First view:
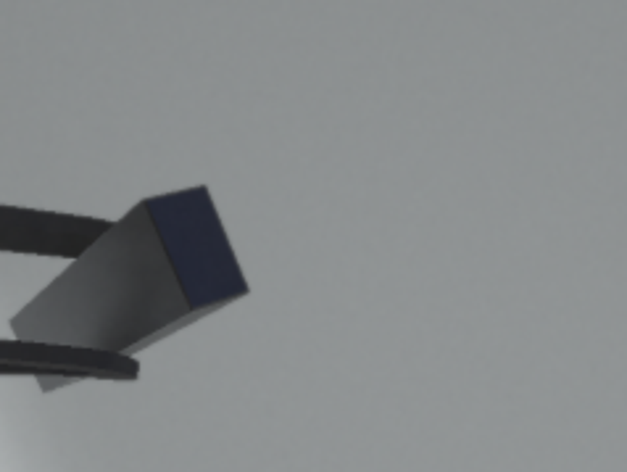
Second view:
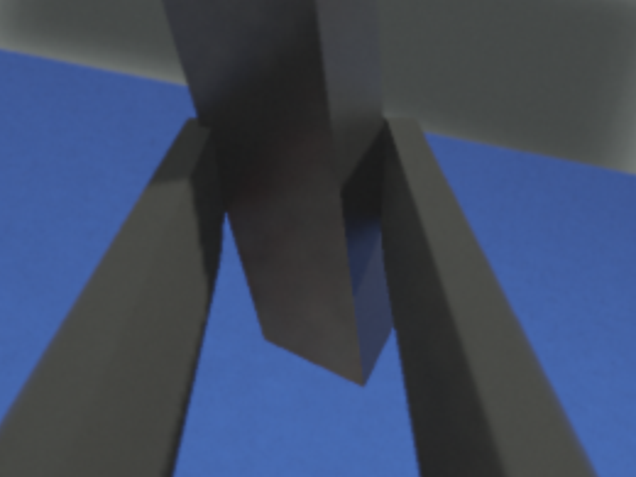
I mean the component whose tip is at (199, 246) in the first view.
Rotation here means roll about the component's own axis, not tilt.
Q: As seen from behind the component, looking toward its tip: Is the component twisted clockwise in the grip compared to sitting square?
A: yes
